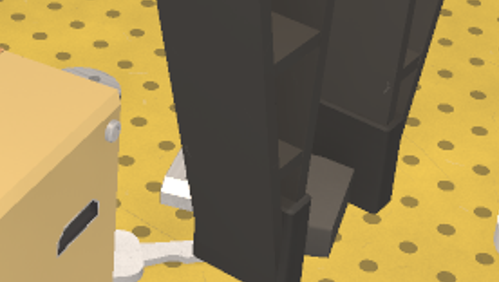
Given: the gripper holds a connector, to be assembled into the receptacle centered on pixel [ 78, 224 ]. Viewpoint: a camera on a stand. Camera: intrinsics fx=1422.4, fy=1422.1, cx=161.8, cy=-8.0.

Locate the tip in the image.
(172, 171)
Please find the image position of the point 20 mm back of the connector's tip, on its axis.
(279, 197)
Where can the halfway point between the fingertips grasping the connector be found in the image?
(294, 227)
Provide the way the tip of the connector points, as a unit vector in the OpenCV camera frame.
[-0.95, -0.20, 0.25]
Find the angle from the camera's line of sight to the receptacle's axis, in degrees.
67
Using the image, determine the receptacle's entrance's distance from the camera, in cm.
27.1 cm
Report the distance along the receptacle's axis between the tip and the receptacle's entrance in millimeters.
17 mm
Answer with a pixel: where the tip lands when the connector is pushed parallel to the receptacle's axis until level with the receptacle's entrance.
(92, 142)
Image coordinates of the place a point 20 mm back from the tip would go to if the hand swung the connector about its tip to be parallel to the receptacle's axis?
(273, 207)
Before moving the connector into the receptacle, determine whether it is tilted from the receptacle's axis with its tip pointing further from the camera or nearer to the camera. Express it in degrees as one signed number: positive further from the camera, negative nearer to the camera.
-7
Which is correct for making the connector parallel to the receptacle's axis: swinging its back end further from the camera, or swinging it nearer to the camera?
Nearer
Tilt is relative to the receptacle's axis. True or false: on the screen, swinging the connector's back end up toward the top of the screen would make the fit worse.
True
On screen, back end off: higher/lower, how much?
Higher, 6°
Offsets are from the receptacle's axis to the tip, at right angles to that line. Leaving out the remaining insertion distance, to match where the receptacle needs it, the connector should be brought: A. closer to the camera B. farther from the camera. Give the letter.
B
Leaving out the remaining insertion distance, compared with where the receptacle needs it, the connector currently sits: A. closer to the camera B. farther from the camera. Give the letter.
A
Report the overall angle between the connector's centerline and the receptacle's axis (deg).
10
